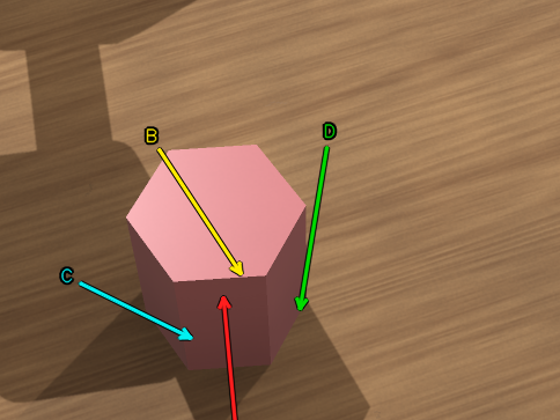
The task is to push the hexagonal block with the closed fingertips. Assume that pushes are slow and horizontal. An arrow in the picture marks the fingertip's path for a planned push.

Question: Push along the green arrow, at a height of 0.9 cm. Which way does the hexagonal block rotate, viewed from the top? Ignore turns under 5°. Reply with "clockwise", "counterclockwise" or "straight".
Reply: clockwise
